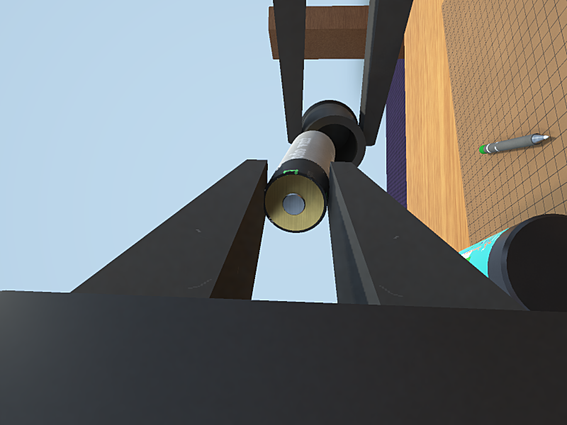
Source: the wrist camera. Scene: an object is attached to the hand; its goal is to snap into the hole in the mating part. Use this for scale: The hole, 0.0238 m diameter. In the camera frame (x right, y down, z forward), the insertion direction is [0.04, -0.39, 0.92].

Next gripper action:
Tilt the object's rear end 6° to the right, pivoting on its tip. Move the object 0.0104 m to the right. Then guide it straight in.
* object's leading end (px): (312, 152)
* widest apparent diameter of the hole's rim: 49 px
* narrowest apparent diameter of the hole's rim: 46 px
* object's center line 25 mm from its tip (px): (307, 166)
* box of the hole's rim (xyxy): [309, 123, 357, 170]
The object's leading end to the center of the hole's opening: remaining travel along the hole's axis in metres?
Unclear when looking along the axis: roughly 0.0040 to 0.0260 m. A side view would help.
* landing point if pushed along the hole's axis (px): (312, 147)
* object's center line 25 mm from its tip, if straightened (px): (314, 167)
